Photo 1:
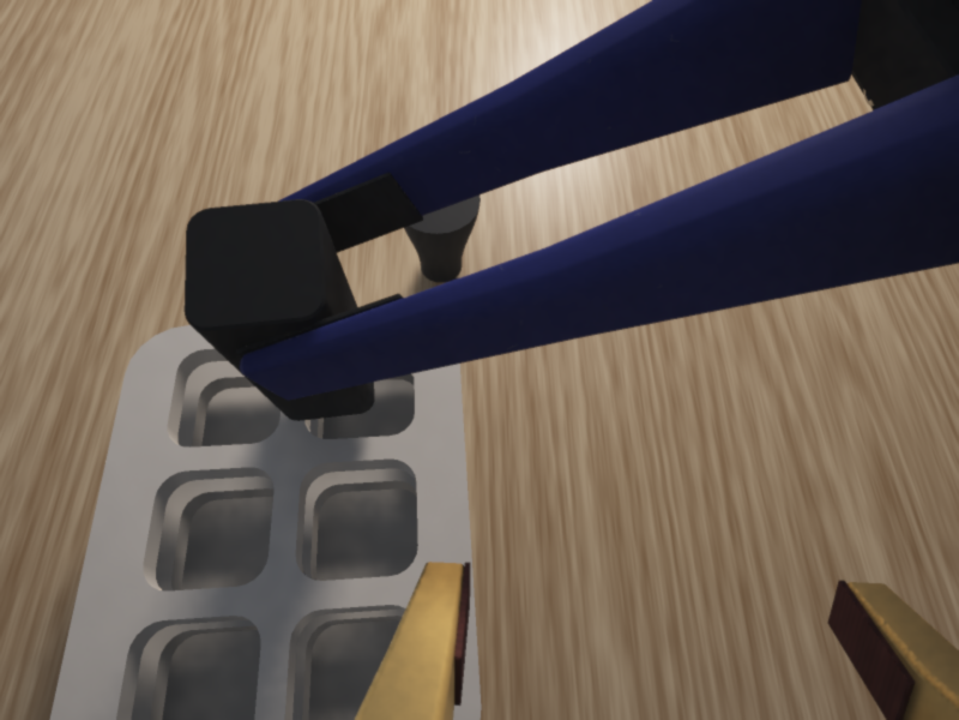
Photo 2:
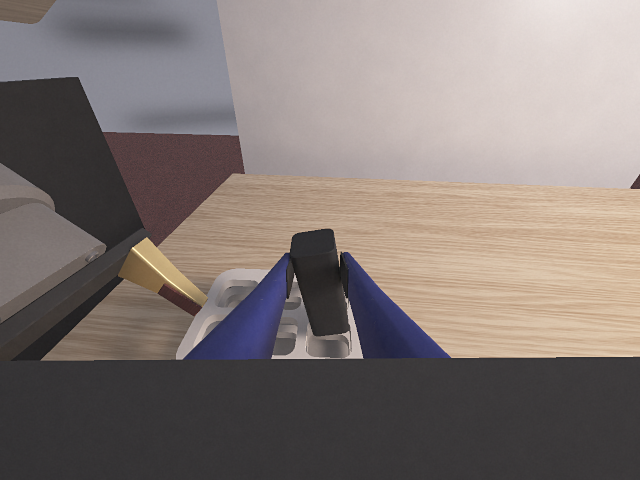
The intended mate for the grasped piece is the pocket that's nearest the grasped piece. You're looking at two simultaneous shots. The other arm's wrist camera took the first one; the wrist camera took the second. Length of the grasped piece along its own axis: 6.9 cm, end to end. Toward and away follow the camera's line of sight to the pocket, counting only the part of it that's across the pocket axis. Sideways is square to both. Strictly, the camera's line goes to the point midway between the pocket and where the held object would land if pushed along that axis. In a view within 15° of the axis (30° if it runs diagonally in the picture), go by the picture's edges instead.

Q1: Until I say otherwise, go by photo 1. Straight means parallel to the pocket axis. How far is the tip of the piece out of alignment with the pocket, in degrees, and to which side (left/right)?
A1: 4 degrees, right
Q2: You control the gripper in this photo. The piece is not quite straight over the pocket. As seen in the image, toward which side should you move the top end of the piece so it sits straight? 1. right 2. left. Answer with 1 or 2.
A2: 1
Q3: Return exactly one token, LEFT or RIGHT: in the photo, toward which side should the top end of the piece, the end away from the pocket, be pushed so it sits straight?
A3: RIGHT
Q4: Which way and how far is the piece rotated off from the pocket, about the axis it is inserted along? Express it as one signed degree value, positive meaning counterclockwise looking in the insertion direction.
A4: +3°
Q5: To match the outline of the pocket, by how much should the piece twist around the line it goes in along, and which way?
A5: Clockwise, 3°.
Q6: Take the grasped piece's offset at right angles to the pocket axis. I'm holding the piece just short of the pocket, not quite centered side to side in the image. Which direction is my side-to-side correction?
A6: Rightward.
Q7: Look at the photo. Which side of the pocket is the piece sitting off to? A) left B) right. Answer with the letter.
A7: A
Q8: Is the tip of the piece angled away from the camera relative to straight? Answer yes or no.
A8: yes
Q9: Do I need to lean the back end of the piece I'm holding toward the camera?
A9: No.
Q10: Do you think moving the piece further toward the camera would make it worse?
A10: No
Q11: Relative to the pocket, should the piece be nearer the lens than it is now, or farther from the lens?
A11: Nearer
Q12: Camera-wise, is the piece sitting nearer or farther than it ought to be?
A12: farther
